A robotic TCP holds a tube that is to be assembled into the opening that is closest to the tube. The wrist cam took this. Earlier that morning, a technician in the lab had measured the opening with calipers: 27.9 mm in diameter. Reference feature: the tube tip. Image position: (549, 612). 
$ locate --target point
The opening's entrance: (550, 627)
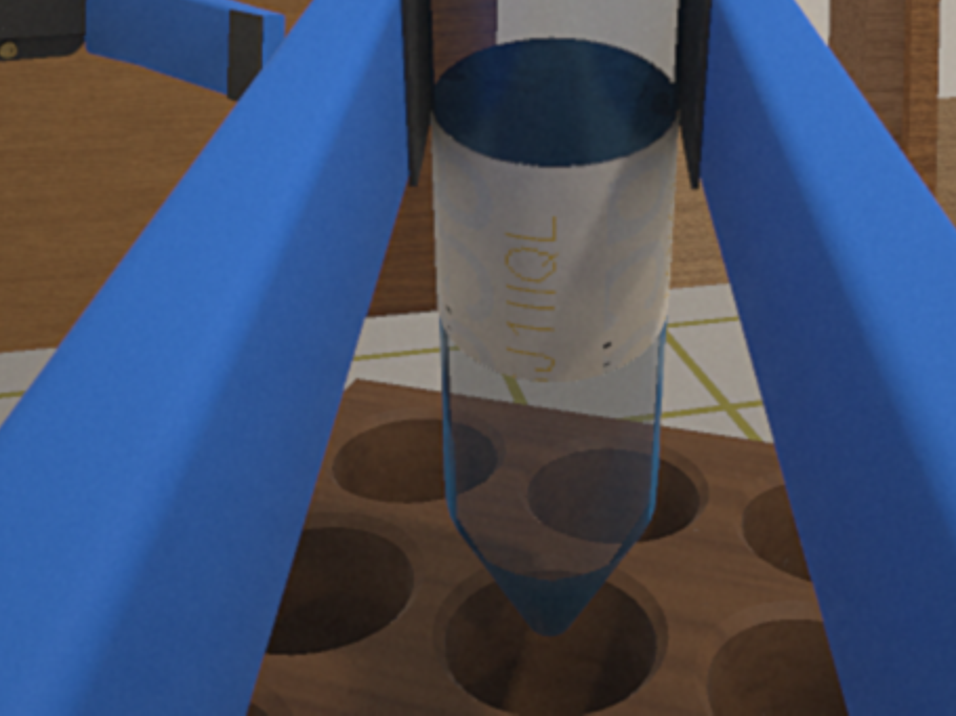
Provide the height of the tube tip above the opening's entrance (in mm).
1.2
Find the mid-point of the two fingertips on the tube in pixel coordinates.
(556, 16)
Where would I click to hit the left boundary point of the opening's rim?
(444, 626)
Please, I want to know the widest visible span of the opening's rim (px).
213
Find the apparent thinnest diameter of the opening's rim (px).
148
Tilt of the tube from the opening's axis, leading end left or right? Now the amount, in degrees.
0°
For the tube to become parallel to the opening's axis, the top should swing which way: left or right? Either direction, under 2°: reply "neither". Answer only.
neither
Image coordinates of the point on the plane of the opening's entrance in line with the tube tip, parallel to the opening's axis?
(549, 621)
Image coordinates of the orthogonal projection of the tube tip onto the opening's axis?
(550, 617)
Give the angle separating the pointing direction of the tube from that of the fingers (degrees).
90
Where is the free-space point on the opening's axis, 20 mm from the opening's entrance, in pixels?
(552, 477)
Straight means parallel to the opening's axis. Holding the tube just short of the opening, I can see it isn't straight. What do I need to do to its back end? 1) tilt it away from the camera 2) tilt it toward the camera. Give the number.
1
